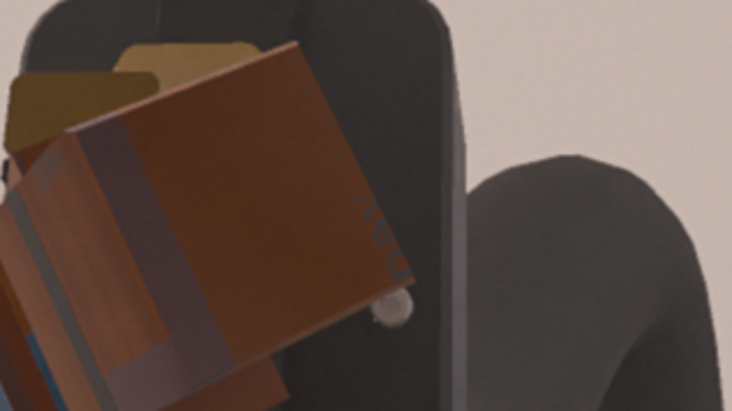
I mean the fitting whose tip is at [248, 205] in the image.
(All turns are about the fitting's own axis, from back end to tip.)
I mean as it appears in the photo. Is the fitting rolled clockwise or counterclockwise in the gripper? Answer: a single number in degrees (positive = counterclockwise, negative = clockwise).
31
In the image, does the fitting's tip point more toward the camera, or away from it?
Toward
